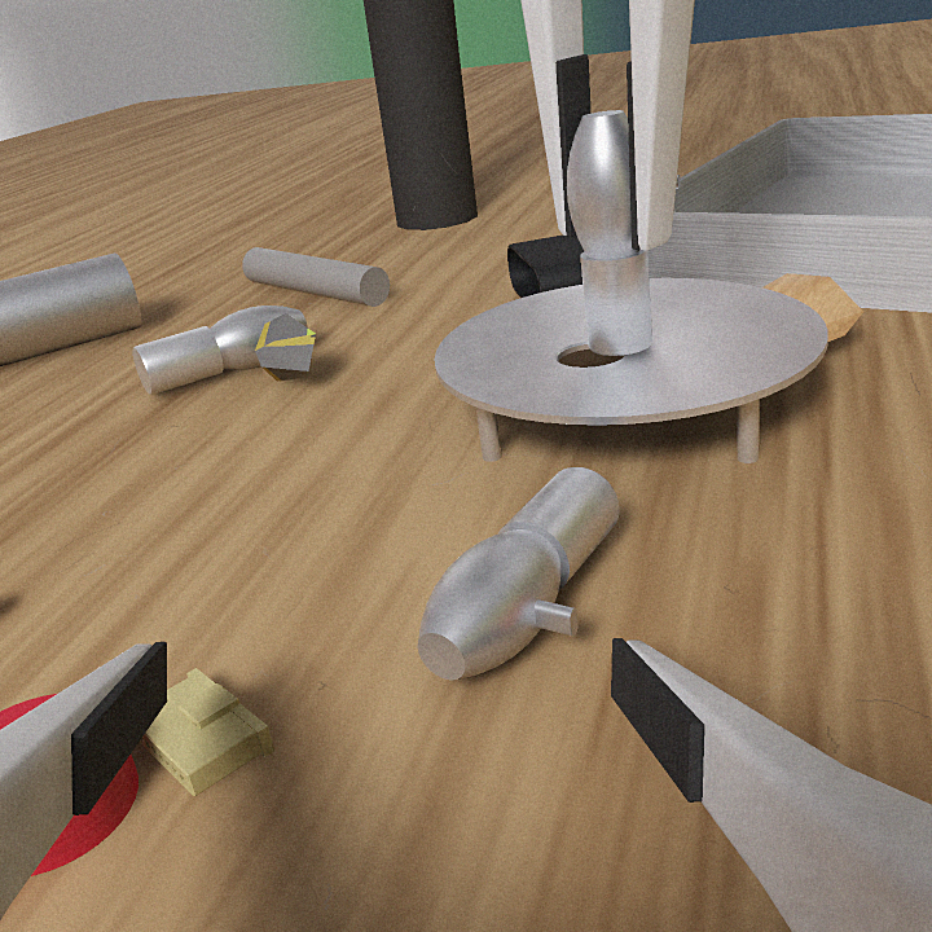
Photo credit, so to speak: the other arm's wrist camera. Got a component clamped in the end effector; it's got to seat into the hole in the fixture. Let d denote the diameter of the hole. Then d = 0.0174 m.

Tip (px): (620, 345)
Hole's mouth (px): (590, 353)
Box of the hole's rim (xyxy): [557, 341, 625, 366]
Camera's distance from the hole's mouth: 25.9 cm
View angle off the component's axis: 71 degrees
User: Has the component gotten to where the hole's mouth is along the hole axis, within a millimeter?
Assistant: Yes
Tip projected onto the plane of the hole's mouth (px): (620, 346)
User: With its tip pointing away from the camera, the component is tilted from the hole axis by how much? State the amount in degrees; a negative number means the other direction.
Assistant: -2
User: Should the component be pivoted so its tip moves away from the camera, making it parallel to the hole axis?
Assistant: Yes
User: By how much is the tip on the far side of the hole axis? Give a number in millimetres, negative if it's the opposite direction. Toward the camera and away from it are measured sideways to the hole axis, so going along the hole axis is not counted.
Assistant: +3.2
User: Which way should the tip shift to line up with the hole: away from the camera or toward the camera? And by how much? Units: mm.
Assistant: Toward, 3.2 mm
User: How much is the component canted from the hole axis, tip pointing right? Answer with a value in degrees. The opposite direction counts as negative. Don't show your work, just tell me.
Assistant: +1
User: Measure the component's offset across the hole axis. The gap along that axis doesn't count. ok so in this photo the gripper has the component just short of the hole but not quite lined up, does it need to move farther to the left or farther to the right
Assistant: farther to the left
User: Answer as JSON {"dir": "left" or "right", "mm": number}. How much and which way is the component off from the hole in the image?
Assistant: {"dir": "right", "mm": 7.7}
